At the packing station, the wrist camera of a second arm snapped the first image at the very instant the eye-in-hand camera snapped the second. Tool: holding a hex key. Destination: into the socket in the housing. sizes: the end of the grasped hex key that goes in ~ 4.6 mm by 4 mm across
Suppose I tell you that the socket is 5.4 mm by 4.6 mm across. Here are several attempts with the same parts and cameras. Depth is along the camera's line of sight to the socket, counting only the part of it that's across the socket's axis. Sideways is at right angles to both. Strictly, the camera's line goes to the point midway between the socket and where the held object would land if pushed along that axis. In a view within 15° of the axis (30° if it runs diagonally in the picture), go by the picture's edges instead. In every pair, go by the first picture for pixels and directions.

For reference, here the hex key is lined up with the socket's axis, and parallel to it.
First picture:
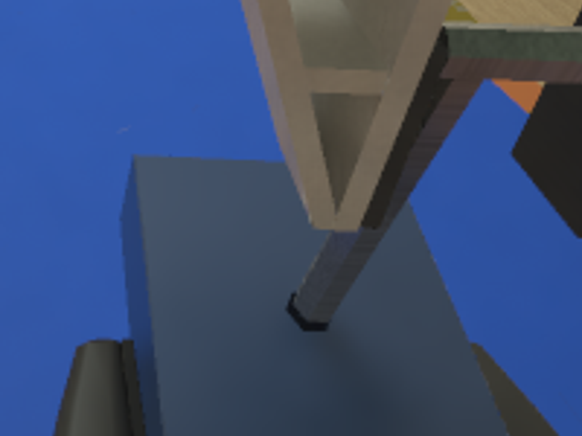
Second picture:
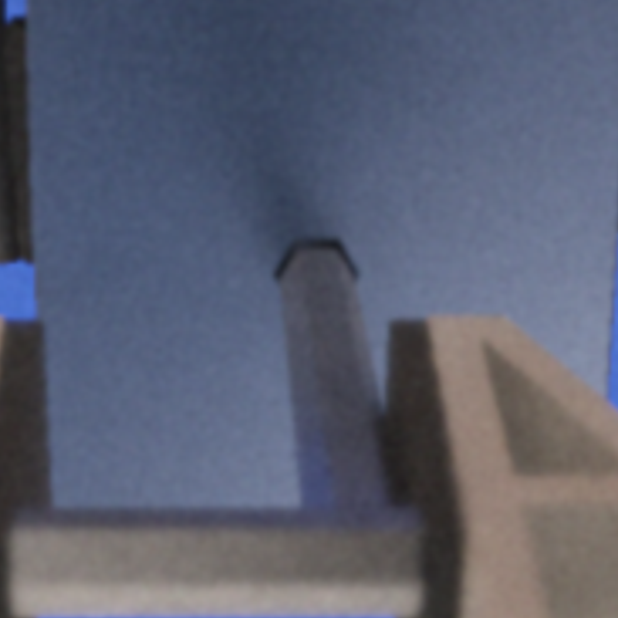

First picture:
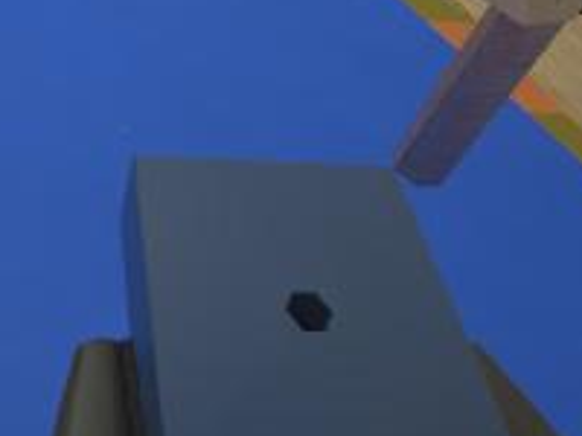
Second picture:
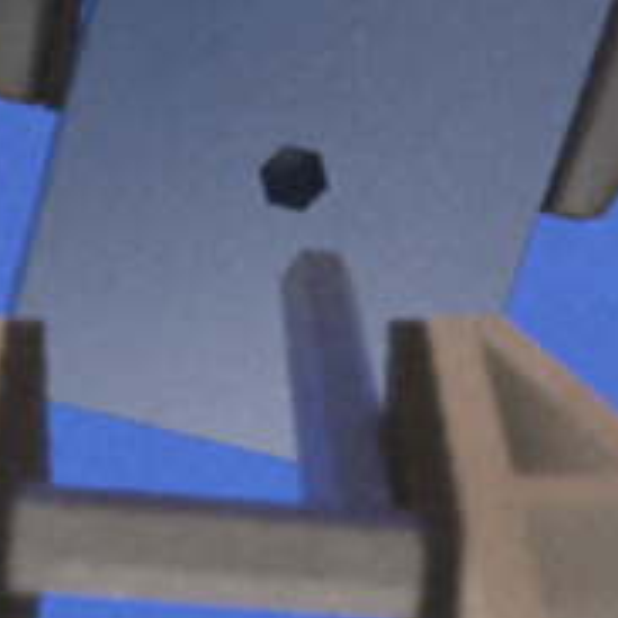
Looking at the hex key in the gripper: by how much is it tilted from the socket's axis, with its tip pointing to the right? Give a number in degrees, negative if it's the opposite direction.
-2

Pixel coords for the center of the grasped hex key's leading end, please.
(414, 169)

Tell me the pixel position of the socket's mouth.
(309, 311)

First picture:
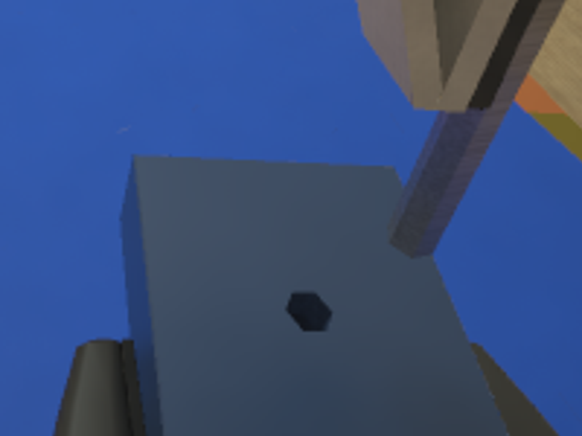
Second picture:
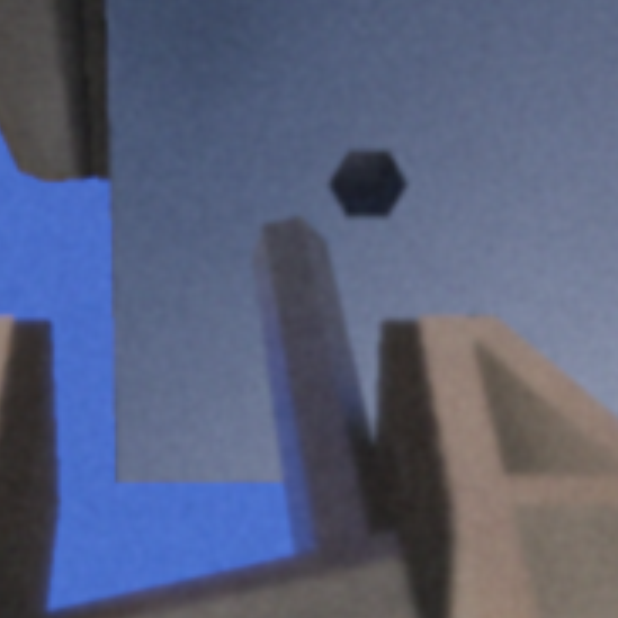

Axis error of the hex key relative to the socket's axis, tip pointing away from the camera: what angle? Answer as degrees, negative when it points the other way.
-2

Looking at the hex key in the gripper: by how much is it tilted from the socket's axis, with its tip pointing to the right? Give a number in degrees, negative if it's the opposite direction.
5

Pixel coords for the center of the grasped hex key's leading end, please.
(408, 241)

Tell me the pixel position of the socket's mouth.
(309, 311)

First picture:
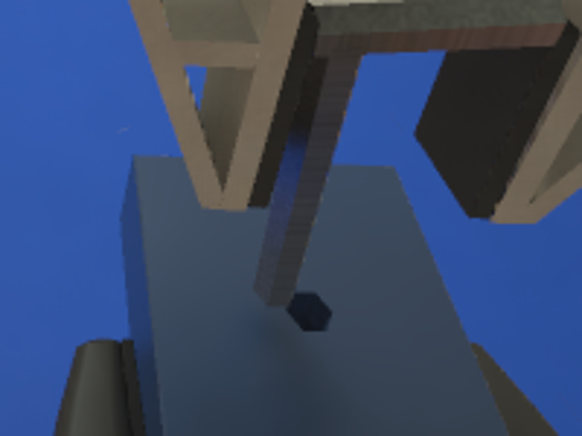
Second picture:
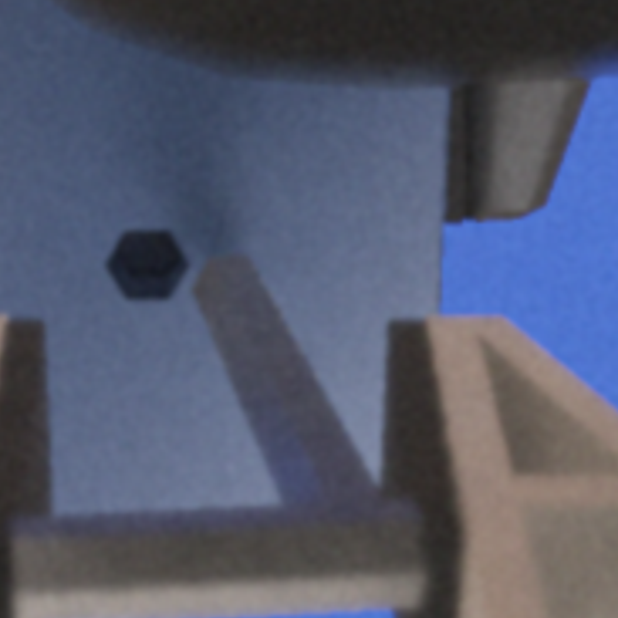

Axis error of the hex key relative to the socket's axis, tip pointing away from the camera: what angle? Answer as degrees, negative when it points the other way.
5

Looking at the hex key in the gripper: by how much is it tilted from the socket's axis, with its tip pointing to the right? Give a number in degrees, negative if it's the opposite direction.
5

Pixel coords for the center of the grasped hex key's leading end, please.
(273, 290)

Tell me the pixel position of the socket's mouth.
(309, 311)

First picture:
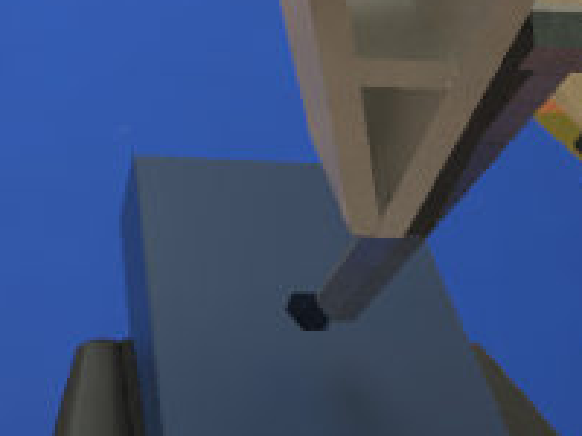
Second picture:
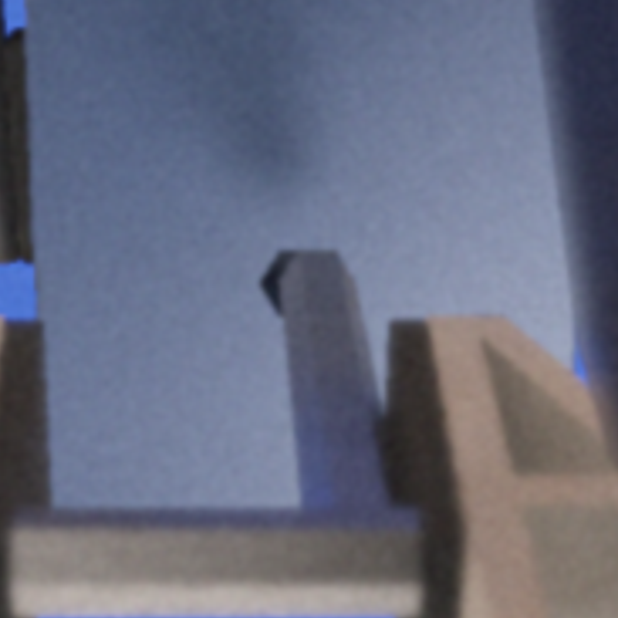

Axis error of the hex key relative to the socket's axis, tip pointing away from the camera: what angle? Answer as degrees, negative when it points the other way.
3

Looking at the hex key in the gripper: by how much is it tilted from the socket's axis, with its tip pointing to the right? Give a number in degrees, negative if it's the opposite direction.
-3

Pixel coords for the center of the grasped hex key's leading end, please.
(336, 302)

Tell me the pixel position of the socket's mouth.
(309, 311)

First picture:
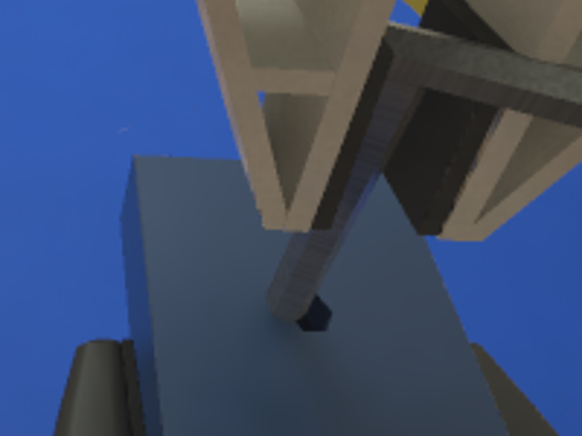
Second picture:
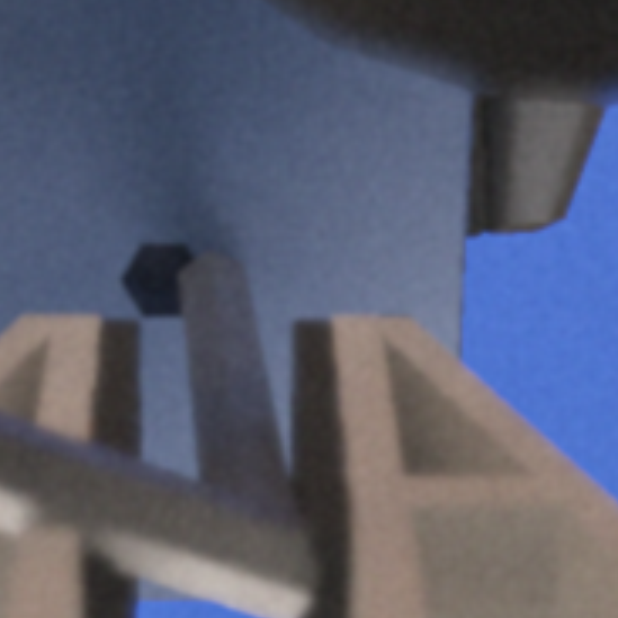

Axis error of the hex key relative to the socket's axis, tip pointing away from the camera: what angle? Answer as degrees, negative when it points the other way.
1

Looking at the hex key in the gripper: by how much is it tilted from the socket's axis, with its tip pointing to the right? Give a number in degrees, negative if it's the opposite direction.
1

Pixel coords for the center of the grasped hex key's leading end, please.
(284, 305)

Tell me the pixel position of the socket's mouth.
(309, 311)
